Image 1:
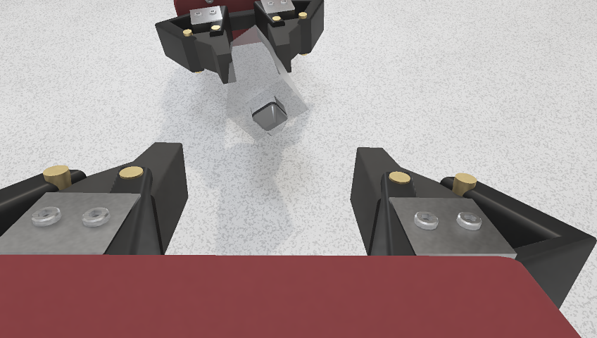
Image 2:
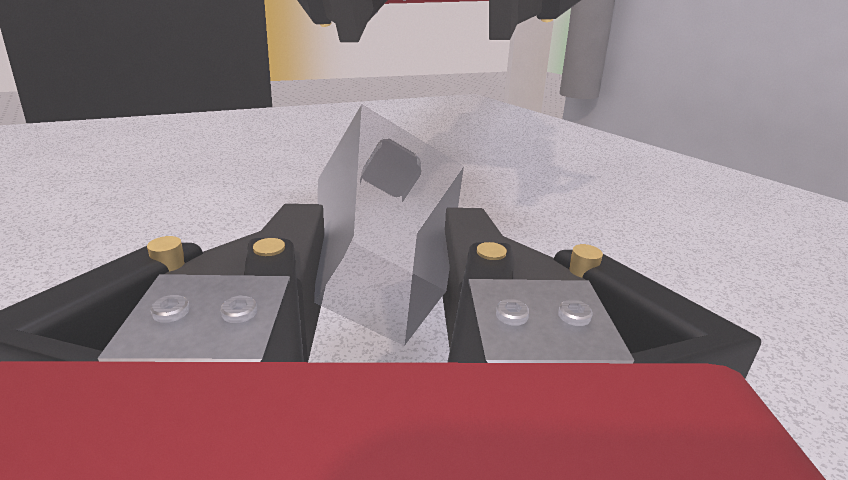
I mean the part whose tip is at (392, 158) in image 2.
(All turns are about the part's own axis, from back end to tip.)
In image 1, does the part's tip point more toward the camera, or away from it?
toward
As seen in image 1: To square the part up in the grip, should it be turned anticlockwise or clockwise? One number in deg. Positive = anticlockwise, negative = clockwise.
-29.7
